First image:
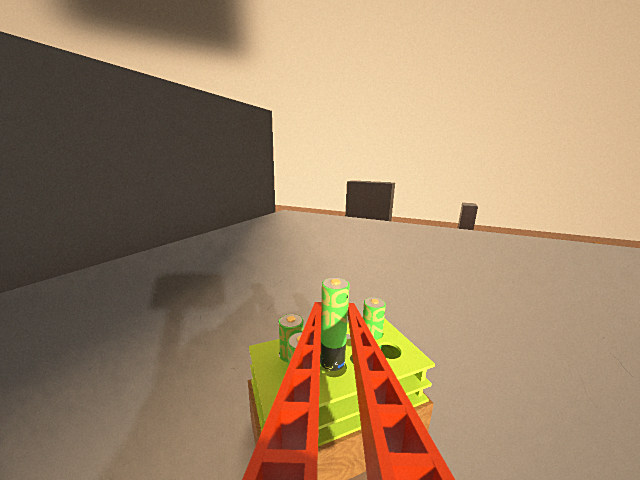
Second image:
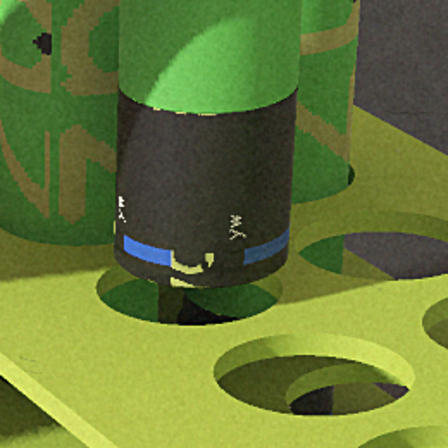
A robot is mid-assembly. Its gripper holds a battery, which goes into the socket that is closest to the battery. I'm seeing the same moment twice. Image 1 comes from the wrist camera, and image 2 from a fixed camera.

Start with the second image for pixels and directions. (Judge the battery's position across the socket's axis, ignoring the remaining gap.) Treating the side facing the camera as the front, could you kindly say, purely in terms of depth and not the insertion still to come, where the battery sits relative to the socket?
Behind it
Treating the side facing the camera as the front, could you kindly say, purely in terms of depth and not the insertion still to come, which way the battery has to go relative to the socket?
Toward the front
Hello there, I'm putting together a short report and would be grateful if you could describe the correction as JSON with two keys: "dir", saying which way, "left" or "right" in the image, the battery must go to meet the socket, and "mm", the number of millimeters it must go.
{"dir": "left", "mm": 0.9}
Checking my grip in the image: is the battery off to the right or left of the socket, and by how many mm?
Right, 0.9 mm
